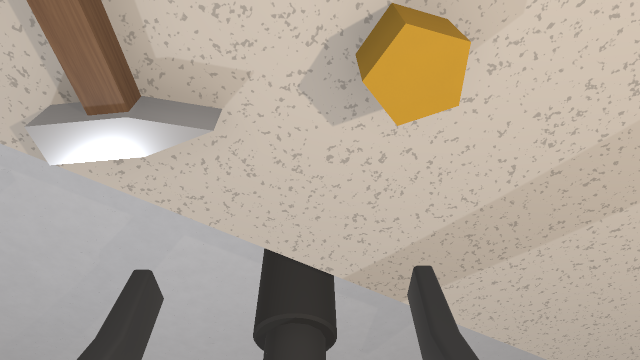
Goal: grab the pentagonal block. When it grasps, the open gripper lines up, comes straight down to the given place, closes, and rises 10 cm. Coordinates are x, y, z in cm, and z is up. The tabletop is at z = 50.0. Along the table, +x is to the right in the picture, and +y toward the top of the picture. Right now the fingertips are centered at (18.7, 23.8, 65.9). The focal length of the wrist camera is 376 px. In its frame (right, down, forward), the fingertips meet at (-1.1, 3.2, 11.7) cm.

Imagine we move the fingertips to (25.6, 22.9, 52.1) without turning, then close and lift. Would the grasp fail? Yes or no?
Yes

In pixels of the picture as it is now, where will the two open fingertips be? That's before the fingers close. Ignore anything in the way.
(346, 104) and (472, 103)

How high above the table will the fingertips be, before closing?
2.1 cm

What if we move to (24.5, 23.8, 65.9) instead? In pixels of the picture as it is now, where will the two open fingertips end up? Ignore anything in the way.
(343, 283) and (592, 279)
